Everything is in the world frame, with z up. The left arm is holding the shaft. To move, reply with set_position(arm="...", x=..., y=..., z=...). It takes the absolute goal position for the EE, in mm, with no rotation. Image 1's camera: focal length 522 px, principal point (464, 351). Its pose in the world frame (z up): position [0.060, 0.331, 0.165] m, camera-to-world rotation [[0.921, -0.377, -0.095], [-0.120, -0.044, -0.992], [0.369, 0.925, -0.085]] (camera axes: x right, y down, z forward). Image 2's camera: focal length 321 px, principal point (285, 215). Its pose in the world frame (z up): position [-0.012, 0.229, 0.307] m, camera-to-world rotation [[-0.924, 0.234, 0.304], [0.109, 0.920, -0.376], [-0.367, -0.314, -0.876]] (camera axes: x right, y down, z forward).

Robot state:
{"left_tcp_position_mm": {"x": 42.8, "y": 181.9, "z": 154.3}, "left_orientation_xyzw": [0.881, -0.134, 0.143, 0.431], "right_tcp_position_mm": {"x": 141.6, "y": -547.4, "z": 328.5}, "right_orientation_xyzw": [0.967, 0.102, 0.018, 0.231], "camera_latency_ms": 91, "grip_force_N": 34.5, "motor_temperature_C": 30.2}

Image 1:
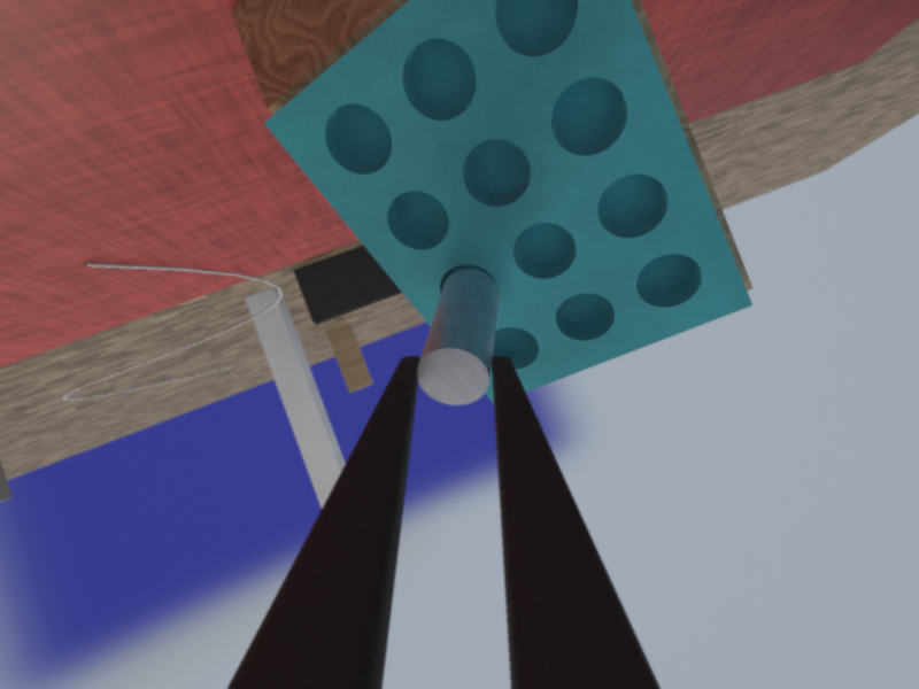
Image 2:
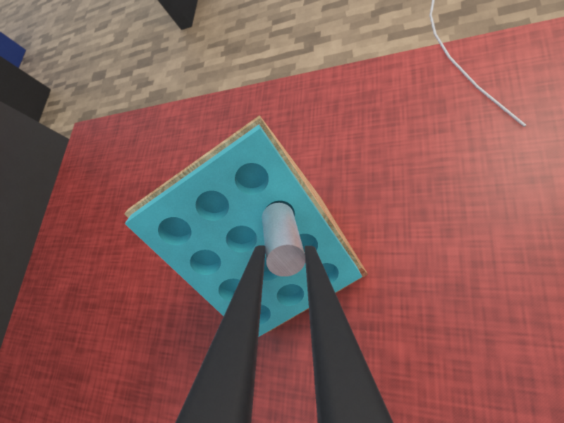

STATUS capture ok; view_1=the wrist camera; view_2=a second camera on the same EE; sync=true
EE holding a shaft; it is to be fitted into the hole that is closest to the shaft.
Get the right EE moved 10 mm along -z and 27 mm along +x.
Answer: set_position(arm="right", x=168.6, y=-547.4, z=318.5)
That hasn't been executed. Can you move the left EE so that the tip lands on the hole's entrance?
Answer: set_position(arm="left", x=42.6, y=179.9, z=152.0)
